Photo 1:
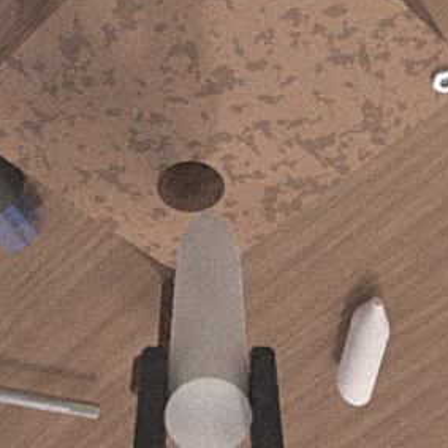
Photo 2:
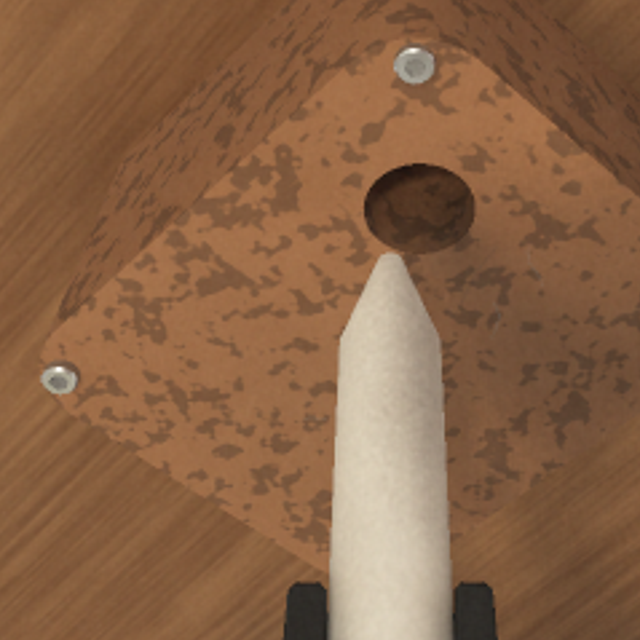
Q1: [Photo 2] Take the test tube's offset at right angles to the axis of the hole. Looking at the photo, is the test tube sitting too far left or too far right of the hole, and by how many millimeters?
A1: Too far left, 3.8 mm
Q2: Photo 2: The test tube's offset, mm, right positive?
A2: -3.8 mm
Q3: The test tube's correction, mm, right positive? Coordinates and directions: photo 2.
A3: 3.8 mm
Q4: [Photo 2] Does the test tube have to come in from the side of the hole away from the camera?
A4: Yes
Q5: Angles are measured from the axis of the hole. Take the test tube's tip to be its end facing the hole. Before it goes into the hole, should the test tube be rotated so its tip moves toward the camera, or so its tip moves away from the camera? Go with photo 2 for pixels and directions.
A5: It should be rotated so its tip moves away from the camera.
